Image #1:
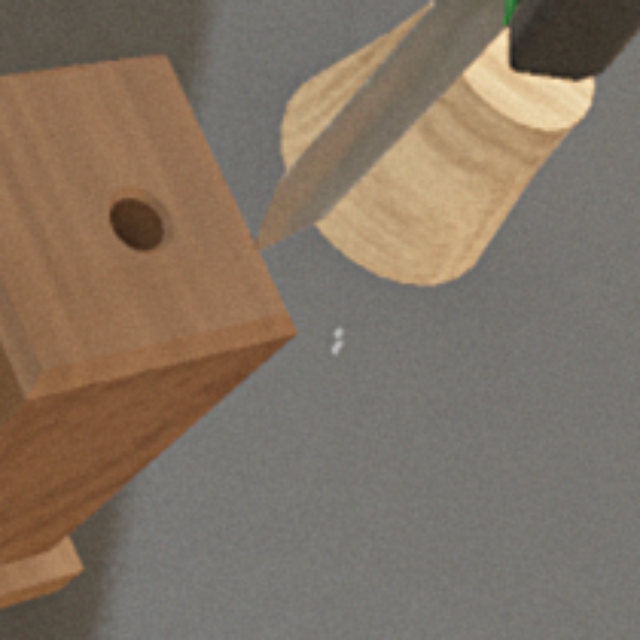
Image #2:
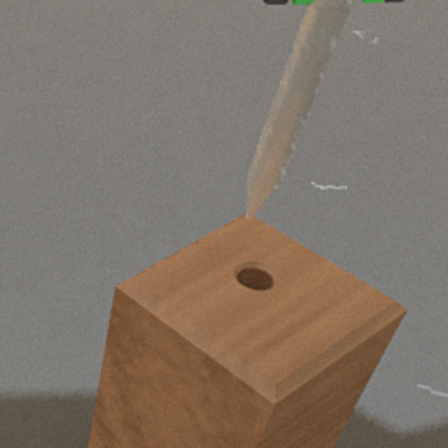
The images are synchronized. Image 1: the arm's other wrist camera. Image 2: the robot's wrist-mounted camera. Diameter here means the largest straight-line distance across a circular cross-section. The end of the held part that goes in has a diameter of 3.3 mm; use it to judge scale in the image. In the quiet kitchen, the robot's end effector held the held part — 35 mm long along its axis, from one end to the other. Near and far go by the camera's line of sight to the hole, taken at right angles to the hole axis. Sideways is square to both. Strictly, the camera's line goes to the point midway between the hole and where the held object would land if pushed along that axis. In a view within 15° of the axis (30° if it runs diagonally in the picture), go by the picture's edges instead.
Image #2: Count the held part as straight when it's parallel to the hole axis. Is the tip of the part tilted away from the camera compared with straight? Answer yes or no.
yes
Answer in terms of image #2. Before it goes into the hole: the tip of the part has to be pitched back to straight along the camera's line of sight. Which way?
Toward the lens
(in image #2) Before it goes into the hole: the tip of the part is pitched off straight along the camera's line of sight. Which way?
Away from the lens
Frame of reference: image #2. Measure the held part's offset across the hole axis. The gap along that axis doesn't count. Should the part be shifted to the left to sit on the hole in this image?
No
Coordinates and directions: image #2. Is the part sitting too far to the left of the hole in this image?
Yes
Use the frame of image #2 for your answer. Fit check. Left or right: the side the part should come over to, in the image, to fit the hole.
Right
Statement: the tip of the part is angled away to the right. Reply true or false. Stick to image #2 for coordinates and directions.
false
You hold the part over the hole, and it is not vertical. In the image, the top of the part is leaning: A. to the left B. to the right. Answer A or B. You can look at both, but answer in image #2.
B
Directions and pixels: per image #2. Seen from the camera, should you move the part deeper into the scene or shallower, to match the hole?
Shallower
